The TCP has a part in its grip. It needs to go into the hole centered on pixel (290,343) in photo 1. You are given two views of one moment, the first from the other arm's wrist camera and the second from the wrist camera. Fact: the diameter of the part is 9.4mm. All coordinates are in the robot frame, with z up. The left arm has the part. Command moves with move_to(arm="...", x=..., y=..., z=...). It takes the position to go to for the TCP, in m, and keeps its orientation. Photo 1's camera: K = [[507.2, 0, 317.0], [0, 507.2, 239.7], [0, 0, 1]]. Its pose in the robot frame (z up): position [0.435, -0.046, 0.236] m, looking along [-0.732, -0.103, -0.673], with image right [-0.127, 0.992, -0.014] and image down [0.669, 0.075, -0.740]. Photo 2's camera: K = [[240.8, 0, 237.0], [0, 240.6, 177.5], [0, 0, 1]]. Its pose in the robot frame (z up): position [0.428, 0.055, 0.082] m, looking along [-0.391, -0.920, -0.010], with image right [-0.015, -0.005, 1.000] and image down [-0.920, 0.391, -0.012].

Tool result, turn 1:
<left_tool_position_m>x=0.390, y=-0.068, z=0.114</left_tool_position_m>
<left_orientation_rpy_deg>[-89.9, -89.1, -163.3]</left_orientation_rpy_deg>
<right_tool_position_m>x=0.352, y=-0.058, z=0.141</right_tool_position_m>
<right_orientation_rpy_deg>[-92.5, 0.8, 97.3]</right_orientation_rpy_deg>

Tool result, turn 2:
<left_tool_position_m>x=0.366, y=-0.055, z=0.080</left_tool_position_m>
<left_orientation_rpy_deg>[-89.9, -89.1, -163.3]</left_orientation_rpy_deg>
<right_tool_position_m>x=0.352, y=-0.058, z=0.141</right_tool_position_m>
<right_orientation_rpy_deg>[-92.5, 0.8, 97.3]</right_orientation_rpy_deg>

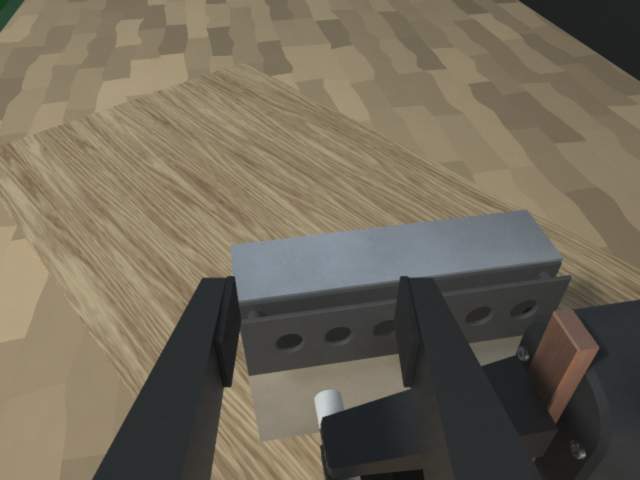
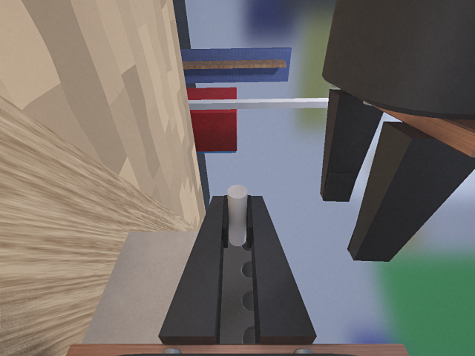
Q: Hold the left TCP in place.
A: move_to(arm="left", x=0.366, y=-0.055, z=0.080)

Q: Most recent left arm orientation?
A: [-89.9, -89.1, -163.3]
